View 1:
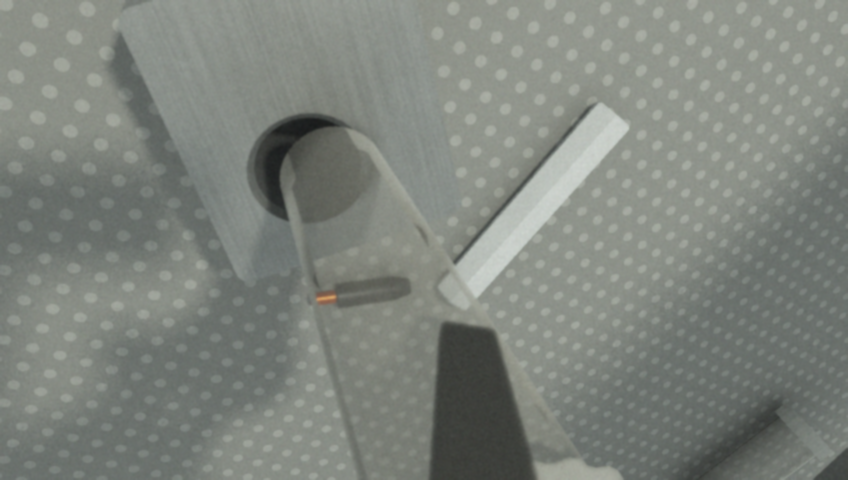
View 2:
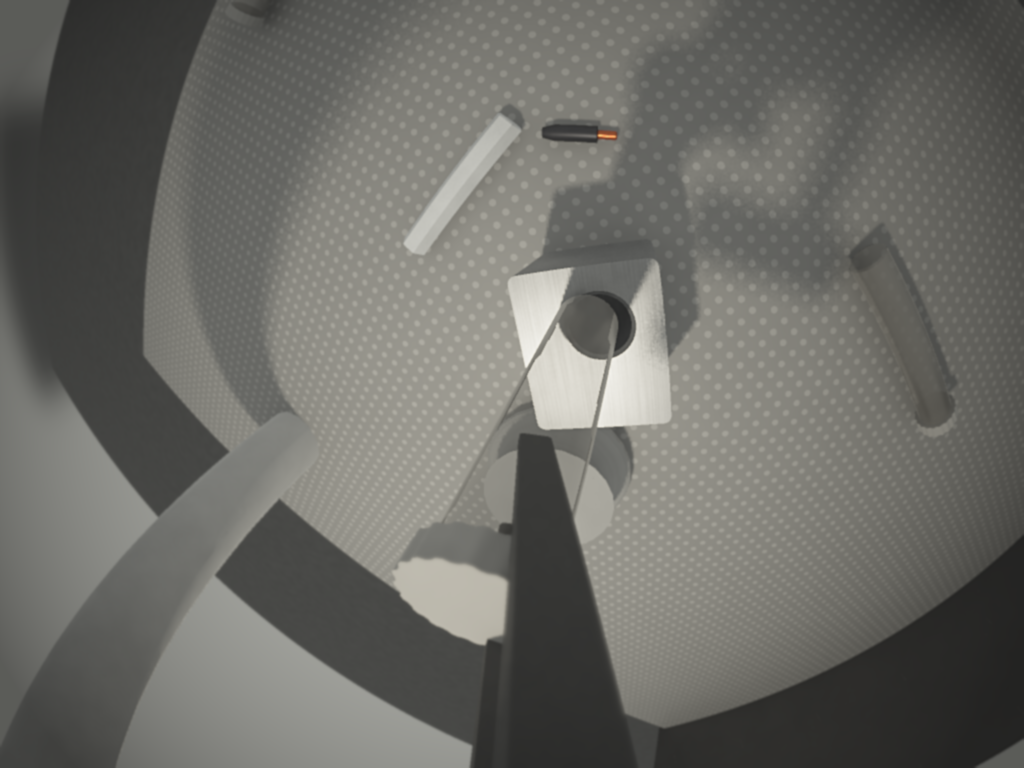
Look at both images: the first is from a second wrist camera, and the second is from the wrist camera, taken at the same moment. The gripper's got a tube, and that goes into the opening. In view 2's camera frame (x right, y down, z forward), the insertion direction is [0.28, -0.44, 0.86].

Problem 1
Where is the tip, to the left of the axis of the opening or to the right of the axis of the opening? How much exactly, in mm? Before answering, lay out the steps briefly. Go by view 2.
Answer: Tip at x=586, y=323, opening at x=600, y=326
Gap along the axis ≈ 2.3 mm
Pushed straight in, it lands at x=587, y=322
Its miss has a component of 13.4 px to the left
Scale that way ≈ 2.24 px/mm
Offset = 13.4 / 2.24 = 6.0 mm
Answer: left, 6.0 mm
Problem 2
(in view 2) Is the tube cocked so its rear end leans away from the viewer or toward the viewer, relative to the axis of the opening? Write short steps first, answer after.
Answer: If it were straight, the tube would be seen about 19° from end-on
It's seen about 25° from end-on
Its rear end leans 25 - 19 = 6° away from the viewer, so its tip points toward the viewer
Answer: away
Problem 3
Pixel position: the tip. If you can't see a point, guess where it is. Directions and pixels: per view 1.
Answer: x=332, y=176
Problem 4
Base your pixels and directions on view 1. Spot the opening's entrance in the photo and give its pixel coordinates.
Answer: x=309, y=170
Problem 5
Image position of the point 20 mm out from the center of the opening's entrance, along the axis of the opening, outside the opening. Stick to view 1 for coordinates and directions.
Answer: x=319, y=206
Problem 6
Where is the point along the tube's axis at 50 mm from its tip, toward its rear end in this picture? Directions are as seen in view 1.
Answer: x=371, y=261
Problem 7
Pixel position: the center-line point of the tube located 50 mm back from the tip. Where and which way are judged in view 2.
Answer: x=565, y=381
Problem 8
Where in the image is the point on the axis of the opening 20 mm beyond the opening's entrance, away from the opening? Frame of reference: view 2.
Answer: x=595, y=341
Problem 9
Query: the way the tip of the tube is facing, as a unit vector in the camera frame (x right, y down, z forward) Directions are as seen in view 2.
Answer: [0.30, -0.52, 0.80]
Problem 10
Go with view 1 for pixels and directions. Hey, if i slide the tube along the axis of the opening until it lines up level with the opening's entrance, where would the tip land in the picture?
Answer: x=331, y=172
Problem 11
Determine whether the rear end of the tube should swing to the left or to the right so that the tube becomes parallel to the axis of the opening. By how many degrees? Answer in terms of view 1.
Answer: left, 2°
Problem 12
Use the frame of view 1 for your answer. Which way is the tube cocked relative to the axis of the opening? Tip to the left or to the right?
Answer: left
